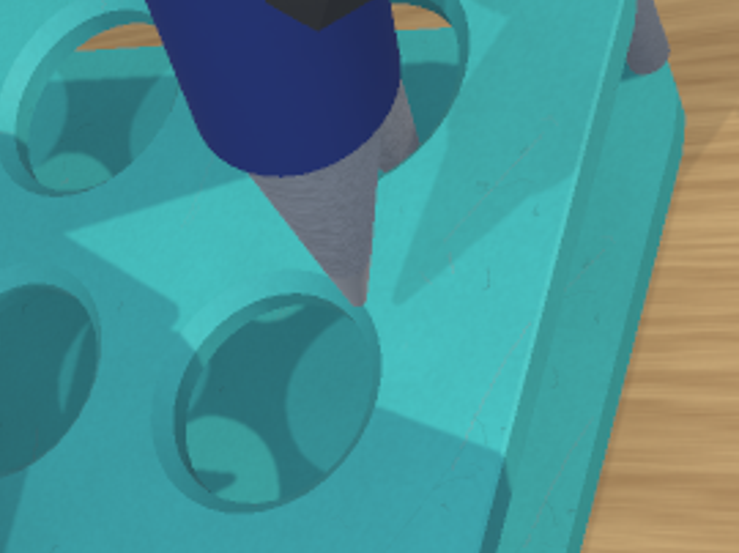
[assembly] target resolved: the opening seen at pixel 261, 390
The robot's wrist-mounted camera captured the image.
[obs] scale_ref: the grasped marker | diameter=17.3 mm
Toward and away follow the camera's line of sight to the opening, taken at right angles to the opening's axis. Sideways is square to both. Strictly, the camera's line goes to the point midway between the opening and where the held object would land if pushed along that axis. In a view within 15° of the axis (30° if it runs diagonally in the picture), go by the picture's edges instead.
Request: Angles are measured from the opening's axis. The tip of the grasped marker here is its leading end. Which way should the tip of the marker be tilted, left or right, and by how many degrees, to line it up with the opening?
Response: Right, 12 degrees
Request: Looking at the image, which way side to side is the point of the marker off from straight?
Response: Left
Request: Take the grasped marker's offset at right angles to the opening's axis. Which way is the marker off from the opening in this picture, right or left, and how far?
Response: Right, 13.9 mm
